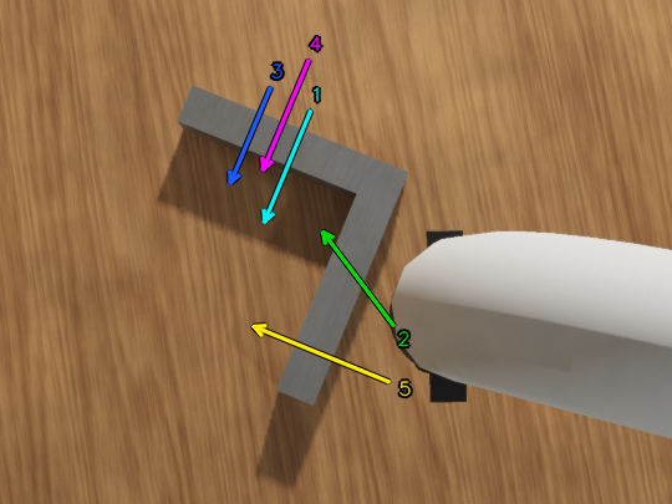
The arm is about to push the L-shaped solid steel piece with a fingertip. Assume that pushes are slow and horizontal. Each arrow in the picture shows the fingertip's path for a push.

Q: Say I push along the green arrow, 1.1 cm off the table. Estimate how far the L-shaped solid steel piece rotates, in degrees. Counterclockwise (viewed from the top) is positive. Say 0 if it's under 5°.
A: 0
